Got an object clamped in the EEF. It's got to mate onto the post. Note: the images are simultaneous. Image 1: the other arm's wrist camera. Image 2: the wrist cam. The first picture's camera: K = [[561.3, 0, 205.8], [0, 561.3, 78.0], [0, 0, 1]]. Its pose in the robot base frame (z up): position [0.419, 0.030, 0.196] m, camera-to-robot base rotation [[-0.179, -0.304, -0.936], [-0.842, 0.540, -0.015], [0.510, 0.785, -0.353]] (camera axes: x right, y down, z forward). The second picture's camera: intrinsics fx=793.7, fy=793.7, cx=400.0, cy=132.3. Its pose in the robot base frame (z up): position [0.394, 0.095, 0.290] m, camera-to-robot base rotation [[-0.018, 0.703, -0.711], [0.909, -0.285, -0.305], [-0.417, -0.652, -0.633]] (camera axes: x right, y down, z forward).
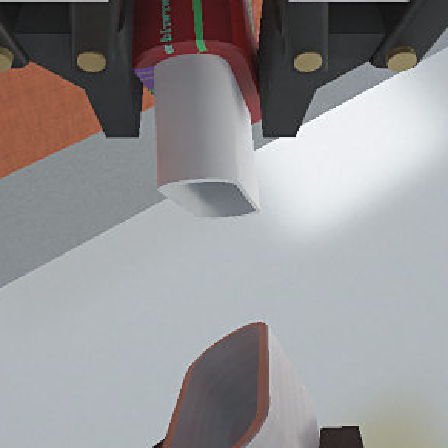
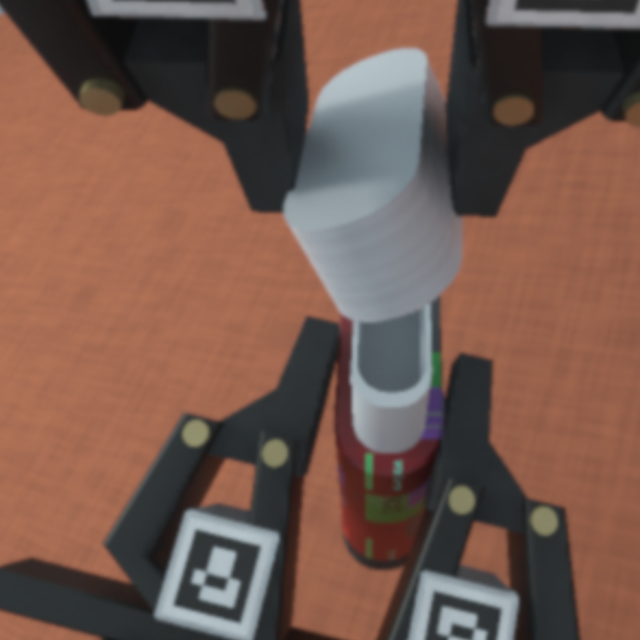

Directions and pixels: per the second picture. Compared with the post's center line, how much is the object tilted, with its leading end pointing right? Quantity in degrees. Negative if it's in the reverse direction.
+25
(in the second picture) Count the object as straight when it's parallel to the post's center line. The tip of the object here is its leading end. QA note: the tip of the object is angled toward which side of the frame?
Right
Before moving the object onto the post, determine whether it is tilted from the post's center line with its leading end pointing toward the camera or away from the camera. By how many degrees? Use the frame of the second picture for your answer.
19 degrees toward
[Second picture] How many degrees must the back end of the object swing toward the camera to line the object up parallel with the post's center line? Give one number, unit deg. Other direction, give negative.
+19
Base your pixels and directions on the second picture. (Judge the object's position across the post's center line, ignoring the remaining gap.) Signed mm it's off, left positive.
-1.3 mm
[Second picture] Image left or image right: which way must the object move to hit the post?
Image left
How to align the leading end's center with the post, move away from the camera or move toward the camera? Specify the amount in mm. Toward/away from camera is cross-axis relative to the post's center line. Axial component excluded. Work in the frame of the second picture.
2.6 mm away
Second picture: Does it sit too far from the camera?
No.
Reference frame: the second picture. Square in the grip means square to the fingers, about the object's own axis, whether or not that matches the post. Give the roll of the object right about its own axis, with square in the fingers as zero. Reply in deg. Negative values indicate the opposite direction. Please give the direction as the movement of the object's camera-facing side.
-4
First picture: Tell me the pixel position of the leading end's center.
(219, 387)
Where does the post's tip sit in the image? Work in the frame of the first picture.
(215, 202)
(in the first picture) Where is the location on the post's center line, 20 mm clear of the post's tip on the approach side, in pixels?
(223, 315)
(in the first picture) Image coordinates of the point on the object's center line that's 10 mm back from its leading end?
(251, 442)
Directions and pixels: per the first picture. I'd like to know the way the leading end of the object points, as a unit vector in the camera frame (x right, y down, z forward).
[-0.52, -0.85, 0.12]
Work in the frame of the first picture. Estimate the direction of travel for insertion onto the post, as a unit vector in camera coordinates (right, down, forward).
[-0.07, -0.92, 0.39]
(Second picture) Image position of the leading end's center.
(404, 210)
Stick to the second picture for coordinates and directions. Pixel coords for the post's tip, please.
(392, 295)
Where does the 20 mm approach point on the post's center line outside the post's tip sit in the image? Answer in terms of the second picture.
(395, 235)
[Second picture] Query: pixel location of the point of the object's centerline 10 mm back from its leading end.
(378, 159)
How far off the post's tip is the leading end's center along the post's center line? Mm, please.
30.9 mm
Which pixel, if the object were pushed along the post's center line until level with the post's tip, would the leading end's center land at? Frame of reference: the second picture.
(398, 308)
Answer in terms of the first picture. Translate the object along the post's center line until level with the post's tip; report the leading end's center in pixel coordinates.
(206, 200)
